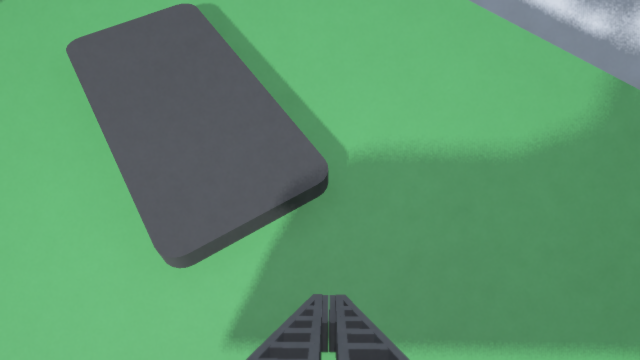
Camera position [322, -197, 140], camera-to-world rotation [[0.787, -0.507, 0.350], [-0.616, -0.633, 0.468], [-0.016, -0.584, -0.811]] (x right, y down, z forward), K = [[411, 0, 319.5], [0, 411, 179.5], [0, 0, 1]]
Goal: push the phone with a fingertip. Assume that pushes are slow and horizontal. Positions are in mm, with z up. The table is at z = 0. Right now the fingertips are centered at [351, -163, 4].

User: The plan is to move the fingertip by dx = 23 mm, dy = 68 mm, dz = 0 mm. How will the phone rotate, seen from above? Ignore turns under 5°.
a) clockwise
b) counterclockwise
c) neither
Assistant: b

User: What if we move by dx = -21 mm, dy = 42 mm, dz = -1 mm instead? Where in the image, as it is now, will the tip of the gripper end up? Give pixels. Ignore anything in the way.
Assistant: [211, 255]

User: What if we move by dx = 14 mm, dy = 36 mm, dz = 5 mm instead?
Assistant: [298, 206]

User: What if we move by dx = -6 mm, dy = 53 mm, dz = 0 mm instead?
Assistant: [230, 211]

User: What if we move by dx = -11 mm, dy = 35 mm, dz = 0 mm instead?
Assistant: [244, 252]
